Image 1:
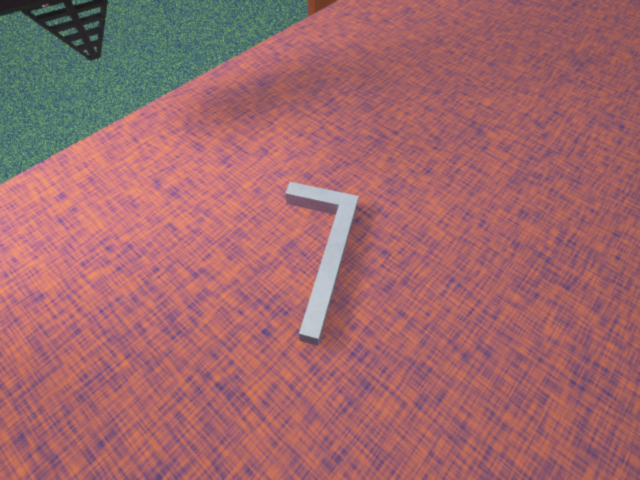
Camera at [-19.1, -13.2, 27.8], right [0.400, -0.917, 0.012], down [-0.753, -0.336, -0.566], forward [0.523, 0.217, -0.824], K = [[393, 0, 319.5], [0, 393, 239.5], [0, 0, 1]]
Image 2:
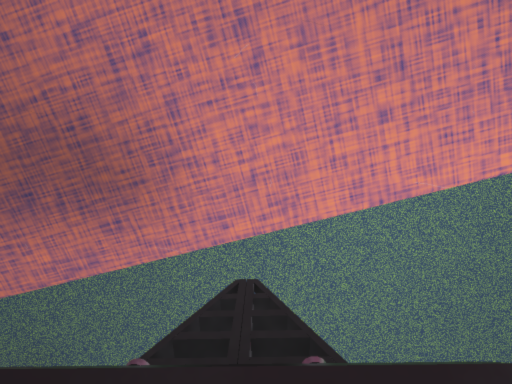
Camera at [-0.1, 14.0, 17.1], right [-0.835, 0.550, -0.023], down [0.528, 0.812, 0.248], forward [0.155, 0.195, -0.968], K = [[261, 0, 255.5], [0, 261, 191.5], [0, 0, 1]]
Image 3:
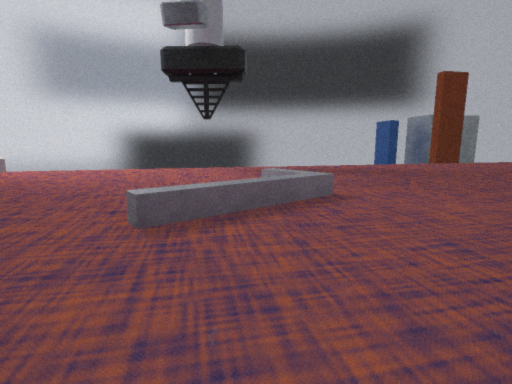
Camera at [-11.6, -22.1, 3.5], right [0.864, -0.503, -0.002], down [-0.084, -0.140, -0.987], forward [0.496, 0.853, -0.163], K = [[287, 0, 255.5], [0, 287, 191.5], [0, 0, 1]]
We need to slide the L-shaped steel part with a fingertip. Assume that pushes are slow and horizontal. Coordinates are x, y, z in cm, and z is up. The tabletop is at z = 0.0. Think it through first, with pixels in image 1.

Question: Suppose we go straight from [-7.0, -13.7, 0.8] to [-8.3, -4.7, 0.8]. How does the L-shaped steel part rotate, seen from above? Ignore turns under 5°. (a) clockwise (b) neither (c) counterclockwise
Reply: Center of mass: [326, 243]
Path: [388, 326] to [269, 296]
Looking along the push, its line passes 5.9 cm left of the center of mass.
Pushing on the left turns it clockwise.
Answer: a
